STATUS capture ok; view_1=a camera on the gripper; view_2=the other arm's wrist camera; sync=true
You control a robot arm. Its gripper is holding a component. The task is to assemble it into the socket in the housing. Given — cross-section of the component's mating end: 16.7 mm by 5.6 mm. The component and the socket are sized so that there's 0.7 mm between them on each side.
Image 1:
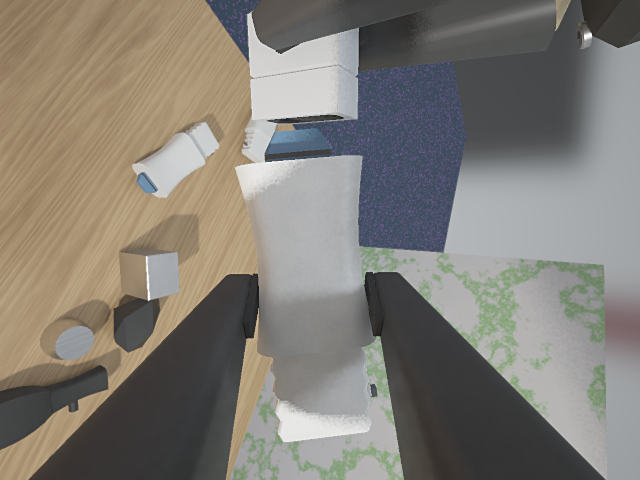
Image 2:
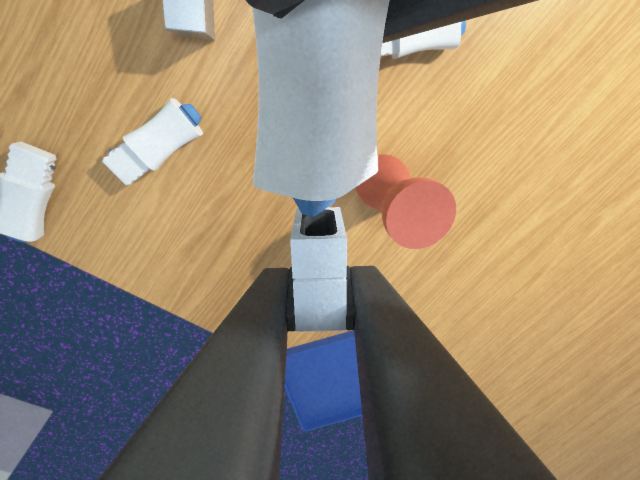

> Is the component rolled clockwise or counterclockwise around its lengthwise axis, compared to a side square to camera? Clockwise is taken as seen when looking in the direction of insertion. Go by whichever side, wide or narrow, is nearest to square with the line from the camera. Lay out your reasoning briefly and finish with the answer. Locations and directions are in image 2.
Across its leading end, its midline runs from (312, 205) to (325, 209)
Square to the camera, that would run from (311, 207) to (326, 207)
So it's rolled about 29° clockwise
Answer: clockwise
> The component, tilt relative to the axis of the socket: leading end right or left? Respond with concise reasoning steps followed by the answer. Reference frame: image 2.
Leading end at (318, 207)
30 mm back along its center line: (322, 68)
If it were straight, that would be at (315, 69)
The difference has a component of 6.9 px right
At about 4.88 px/mm, that's 6.9 / 4.88 = 1.4 mm
Its rear end leans asin(1.4 / 30) = 3° that way, so its leading end points left
Answer: left
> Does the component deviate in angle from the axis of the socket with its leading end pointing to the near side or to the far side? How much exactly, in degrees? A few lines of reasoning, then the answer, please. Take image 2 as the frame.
If it were straight, the component would be seen about 74° from end-on
It's seen about 67° from end-on
Its rear end leans 74 - 67 = 7° to the near side, so its leading end points to the far side
Answer: 7 degrees to the far side
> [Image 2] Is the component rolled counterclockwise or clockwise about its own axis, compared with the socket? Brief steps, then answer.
Across its leading end, its midline runs from (312, 205) to (325, 209)
Matched to the socket, that would run from (311, 207) to (326, 207)
So it's rolled about 30° clockwise
Answer: clockwise
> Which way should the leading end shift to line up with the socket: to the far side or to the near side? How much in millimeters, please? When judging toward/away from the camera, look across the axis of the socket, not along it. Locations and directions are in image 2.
2.5 mm to the near side
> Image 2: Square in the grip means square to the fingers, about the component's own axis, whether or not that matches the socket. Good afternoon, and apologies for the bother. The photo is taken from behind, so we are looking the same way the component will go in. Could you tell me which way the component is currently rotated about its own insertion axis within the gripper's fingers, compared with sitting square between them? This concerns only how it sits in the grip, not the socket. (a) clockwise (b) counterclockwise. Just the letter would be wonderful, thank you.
a
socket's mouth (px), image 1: (304, 119)
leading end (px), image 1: (296, 131)
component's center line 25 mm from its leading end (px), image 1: (305, 231)
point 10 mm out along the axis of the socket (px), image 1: (305, 161)
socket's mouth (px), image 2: (318, 221)
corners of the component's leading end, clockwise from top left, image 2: (299, 213), (323, 198), (335, 201), (313, 217)
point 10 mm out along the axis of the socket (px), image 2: (317, 179)
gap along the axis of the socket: 2.7 mm
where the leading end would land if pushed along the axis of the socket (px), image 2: (318, 217)
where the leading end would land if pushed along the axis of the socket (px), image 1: (295, 120)
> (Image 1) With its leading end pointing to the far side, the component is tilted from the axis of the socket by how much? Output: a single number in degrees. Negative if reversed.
+6
